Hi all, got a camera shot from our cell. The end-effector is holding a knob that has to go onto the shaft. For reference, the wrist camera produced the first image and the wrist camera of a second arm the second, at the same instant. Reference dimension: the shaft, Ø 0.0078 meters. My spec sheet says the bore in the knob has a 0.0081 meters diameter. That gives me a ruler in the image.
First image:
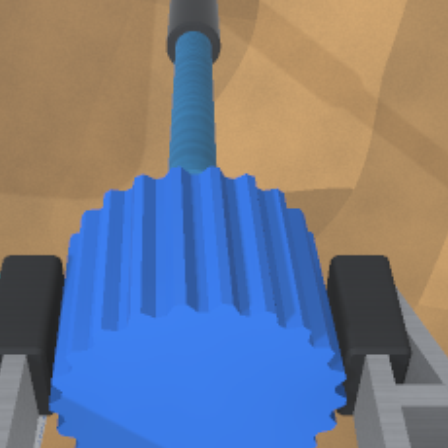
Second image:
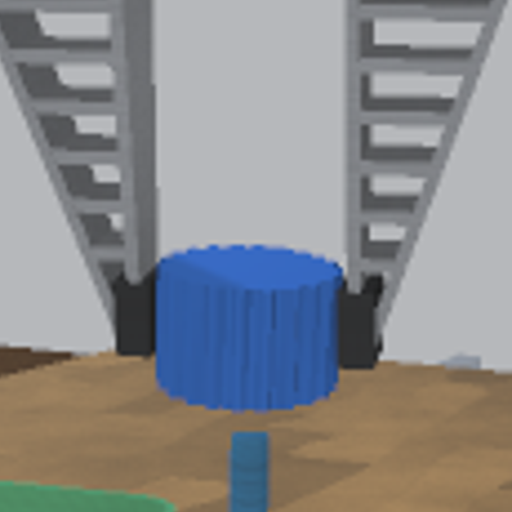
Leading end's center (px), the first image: (192, 262)
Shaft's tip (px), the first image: (192, 191)
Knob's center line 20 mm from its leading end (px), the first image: (198, 382)
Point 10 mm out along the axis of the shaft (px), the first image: (192, 229)
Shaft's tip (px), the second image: (250, 435)
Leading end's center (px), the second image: (247, 381)
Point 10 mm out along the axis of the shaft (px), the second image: (251, 385)
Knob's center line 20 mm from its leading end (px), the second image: (250, 282)
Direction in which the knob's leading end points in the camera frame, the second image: [-0.05, 0.97, 0.25]
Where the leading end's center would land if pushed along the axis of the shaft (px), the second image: (245, 439)
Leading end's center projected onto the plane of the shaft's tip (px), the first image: (192, 215)

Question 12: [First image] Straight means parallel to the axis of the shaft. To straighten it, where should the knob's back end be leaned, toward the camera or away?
It should be leaned toward the camera.

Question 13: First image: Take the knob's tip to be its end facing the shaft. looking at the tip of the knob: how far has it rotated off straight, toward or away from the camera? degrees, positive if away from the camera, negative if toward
-9°

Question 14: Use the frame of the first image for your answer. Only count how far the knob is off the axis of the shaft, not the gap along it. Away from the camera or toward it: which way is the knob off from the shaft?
away

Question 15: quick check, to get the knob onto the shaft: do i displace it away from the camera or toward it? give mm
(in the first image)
toward the camera, 4.5 mm

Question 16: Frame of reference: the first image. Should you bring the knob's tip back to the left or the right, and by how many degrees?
The right, 2°

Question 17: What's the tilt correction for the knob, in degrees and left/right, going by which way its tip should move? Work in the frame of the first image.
2° right
